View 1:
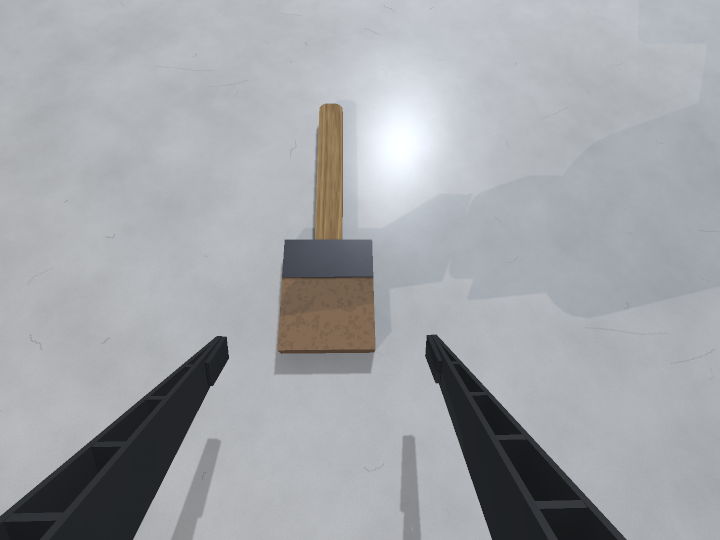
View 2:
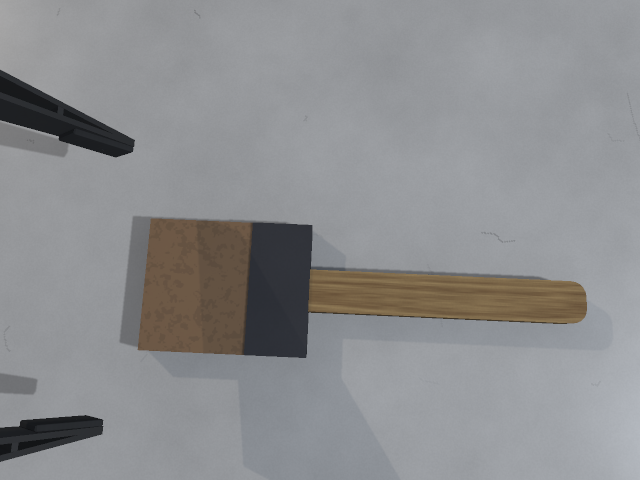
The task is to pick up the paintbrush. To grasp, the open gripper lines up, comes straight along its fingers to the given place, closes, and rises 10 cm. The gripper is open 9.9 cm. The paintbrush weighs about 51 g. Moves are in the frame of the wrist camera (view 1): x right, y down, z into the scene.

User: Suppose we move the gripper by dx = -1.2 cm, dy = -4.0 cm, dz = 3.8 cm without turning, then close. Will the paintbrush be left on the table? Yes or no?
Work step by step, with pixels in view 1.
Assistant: Open fingertips: (231, 266) and (394, 266)
Their height above the table: 2.1 cm
Way in: clear.
Between the pads: nothing. They close 0.5 cm short of it.
Answer: Yes
